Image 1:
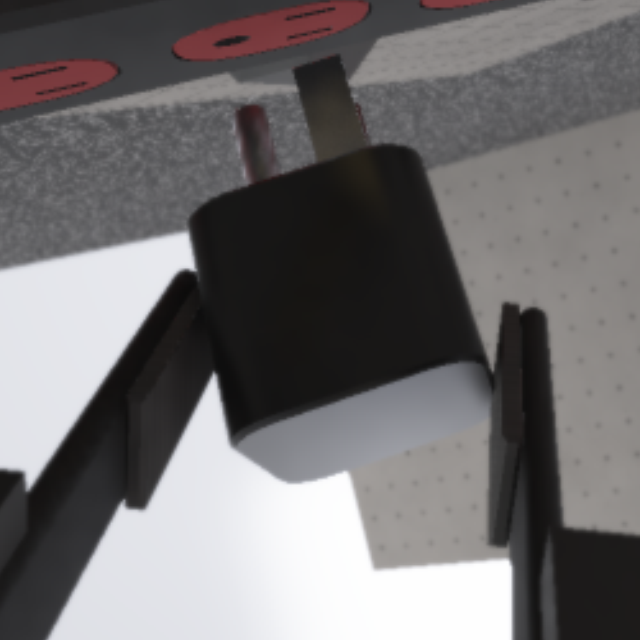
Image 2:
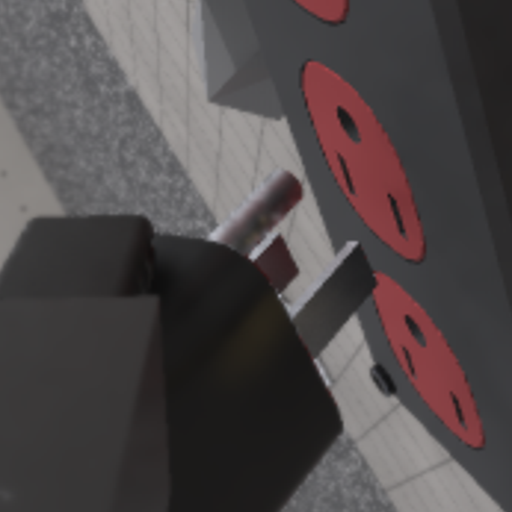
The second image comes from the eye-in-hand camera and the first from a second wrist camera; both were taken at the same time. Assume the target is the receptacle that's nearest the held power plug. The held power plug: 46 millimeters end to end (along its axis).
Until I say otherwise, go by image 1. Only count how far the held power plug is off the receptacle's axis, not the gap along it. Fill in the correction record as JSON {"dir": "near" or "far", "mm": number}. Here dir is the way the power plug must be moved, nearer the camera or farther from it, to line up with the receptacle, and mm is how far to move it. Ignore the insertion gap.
{"dir": "far", "mm": 5.4}

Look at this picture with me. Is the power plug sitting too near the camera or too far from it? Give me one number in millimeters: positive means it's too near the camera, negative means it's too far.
+5.4 mm

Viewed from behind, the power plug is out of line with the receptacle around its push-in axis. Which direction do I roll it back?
Clockwise

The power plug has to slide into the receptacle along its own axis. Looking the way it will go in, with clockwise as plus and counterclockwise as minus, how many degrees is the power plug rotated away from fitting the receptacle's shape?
-8.1°

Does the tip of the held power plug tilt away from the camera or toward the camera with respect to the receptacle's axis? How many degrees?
away, 25.0 degrees

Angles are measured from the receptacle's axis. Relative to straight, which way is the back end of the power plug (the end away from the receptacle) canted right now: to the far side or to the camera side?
Camera side
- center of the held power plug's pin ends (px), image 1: (290, 99)
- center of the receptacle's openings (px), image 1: (274, 31)
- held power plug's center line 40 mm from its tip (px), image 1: (365, 380)
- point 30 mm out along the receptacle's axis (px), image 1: (326, 240)
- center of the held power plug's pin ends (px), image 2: (308, 222)
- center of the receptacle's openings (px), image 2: (360, 163)
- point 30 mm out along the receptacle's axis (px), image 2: (149, 283)
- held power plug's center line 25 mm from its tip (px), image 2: (175, 367)
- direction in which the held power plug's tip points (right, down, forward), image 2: [0.59, -0.60, 0.54]
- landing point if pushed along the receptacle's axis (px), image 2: (382, 179)
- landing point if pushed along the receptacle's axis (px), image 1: (271, 23)

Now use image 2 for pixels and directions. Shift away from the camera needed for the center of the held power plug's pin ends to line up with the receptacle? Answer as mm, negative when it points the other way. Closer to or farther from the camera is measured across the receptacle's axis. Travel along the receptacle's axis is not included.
4.4

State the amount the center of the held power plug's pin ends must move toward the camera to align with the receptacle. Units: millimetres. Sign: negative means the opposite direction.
-4.4
